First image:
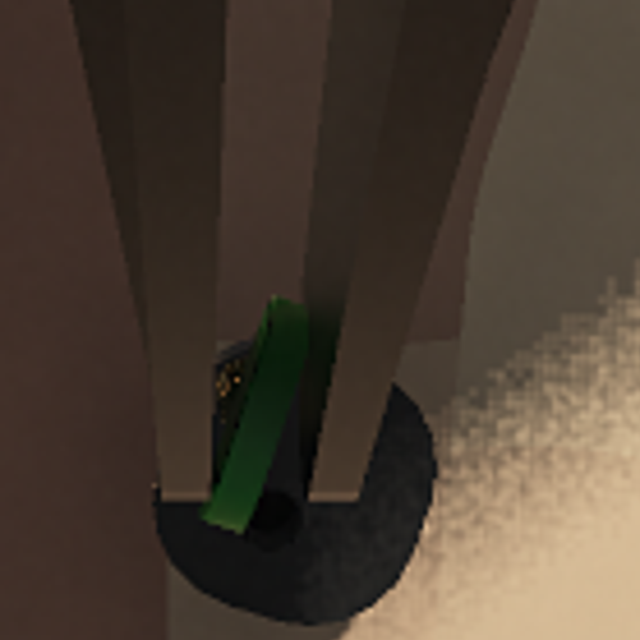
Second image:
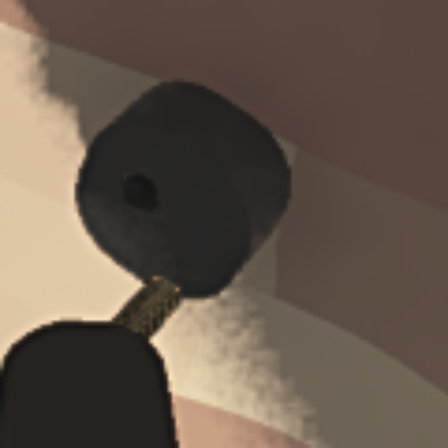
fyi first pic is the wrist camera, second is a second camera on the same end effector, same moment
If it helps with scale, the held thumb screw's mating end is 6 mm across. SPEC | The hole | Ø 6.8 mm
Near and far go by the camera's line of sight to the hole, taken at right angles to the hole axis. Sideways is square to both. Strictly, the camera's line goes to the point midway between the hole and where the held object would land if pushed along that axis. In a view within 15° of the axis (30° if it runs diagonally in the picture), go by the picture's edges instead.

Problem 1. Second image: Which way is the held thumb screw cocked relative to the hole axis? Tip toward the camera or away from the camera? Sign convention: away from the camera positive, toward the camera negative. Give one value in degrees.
0
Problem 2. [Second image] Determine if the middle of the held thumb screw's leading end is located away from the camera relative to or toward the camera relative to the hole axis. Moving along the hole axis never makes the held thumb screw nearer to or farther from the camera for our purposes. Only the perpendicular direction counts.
Toward
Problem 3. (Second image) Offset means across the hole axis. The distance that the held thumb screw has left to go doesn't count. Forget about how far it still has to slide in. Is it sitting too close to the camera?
Yes
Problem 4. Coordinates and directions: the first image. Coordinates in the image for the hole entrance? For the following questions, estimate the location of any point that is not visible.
(271, 520)
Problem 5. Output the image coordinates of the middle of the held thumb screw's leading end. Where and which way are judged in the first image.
(246, 388)
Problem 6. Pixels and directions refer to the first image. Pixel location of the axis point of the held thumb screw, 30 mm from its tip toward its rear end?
(259, 423)
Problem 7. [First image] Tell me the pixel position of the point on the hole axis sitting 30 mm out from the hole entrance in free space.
(286, 574)
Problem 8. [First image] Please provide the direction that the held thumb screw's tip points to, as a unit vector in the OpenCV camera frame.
[0.00, -0.16, 0.99]
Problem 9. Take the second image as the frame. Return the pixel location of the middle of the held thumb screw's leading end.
(163, 293)
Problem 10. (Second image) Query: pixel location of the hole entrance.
(139, 193)
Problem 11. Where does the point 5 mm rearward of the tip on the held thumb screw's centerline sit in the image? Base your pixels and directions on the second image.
(145, 313)
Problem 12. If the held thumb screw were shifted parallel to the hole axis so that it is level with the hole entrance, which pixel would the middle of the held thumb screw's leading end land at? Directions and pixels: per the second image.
(238, 210)
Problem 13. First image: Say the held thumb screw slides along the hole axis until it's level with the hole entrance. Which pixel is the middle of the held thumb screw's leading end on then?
(239, 368)
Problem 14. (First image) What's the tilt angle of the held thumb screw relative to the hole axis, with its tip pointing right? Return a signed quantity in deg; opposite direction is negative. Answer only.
0
